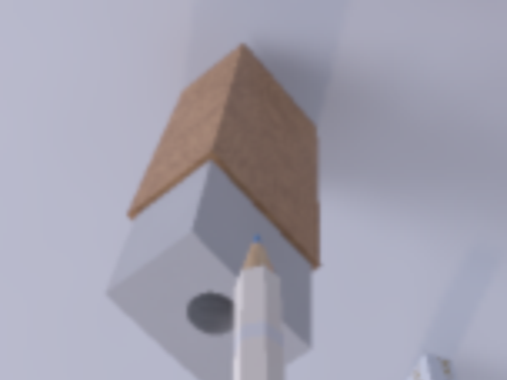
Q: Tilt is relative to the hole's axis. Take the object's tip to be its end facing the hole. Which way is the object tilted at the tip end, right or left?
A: Left

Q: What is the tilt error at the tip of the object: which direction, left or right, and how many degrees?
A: Left, 4°

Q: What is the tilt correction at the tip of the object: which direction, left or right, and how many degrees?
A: Right, 4°

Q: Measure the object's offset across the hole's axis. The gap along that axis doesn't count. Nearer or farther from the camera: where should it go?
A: farther

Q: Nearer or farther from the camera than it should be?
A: nearer

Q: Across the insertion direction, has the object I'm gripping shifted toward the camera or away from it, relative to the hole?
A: It has shifted toward the camera.

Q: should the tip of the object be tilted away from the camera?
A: yes

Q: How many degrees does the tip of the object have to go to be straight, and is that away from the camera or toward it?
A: 5°, away from the camera

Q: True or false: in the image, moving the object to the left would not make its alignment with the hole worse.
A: True
